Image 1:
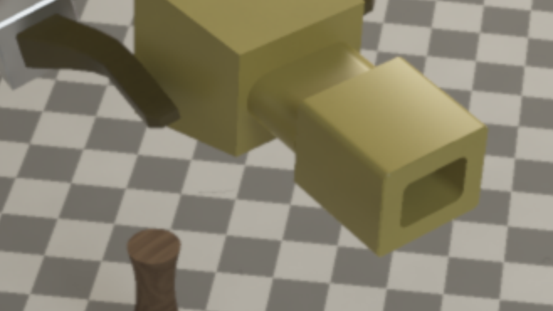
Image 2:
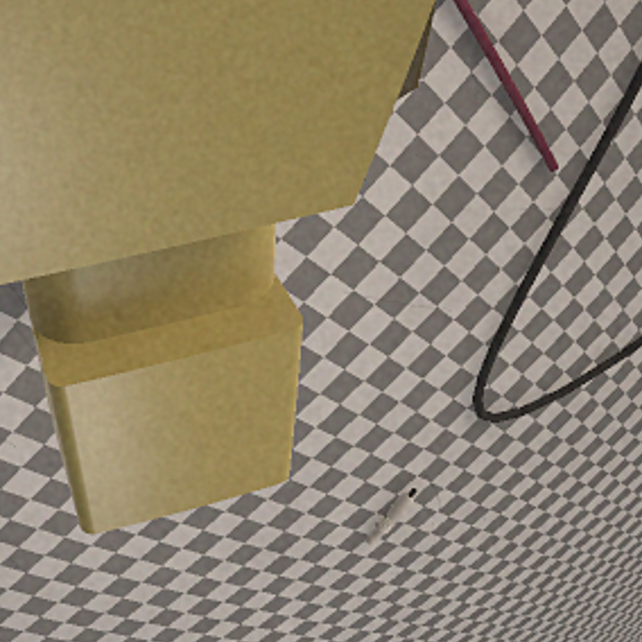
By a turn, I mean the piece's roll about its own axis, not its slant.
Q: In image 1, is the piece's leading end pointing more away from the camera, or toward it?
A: toward

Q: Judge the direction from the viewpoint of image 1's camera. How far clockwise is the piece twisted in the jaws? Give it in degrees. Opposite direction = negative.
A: 14.0
